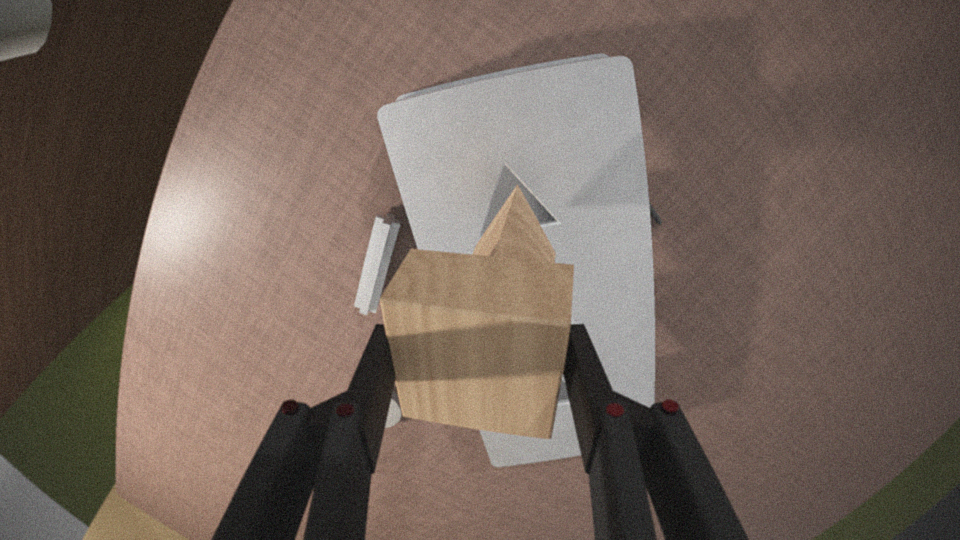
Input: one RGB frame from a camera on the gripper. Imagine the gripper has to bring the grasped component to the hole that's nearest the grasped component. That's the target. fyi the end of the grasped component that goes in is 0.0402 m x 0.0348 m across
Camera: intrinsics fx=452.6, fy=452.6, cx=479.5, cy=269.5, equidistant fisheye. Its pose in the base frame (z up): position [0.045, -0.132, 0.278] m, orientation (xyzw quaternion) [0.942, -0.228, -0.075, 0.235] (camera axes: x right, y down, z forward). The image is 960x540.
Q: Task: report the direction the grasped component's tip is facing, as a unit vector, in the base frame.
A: [0.19, 0.01, -0.98]

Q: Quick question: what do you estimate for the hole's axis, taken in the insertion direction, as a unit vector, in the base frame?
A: [0.00, 0.00, -1.00]

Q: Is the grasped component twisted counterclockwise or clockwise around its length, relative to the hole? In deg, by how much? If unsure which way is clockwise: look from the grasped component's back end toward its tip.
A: 13 degrees clockwise

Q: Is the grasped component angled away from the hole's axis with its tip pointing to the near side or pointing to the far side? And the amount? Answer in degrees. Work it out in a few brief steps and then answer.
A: Tip at (516, 228)
50 mm back along its center line: (499, 288)
If it were straight, that would be at (521, 280)
The difference has a component of 8.0 px to the far side
At about 2.22 px/mm, that's 8.0 / 2.22 = 3.6 mm
Its back end leans asin(3.6 / 50) = 4° that way, so its tip points to the near side
Answer: 4 degrees to the near side

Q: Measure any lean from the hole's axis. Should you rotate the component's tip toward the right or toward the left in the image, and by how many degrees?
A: Toward the left, 10°

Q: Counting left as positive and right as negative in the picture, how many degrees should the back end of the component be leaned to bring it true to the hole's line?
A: -10°

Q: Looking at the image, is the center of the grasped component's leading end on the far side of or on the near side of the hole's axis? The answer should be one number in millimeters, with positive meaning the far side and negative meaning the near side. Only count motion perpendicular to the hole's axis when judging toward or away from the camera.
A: -0.6

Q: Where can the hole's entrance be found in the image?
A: (514, 209)

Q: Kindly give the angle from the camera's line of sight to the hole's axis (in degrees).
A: 21

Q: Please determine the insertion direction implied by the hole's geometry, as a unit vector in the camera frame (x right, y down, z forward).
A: [0.03, -0.48, 0.88]

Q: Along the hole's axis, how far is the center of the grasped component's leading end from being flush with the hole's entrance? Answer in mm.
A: 28.2 mm

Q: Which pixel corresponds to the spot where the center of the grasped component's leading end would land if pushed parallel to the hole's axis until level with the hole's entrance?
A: (514, 208)
